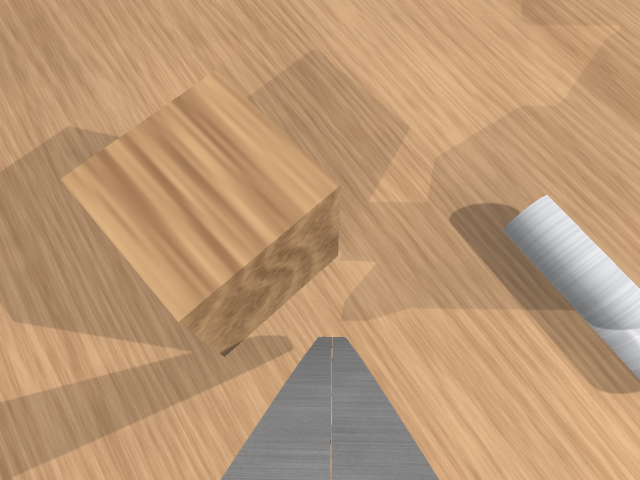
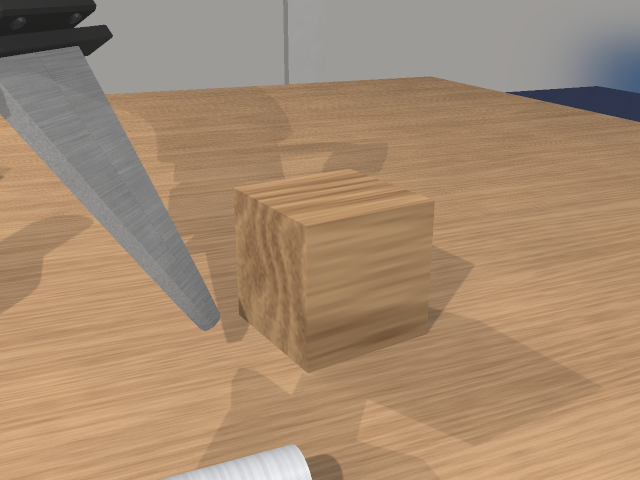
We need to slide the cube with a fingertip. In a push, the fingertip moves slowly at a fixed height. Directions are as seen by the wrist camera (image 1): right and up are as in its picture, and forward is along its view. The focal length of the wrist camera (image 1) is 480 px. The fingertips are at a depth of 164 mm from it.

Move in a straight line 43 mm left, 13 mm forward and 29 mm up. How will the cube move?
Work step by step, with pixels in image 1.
The push goes from (332, 342) to (213, 256).
In image 1, it goes mostly left.
The center of mass is at (220, 223). Projected to the push's height, it's at (228, 238).
The push's line passes below the center of mass.
Pushing left, below the center of mass, turns it clockwise.
Answer: It slides, and turns clockwise by about 25° (seen from above).

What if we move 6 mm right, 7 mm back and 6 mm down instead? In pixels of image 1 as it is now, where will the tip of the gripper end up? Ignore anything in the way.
(351, 365)

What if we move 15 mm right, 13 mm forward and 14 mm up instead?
(371, 298)

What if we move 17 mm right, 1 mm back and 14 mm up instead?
(382, 301)
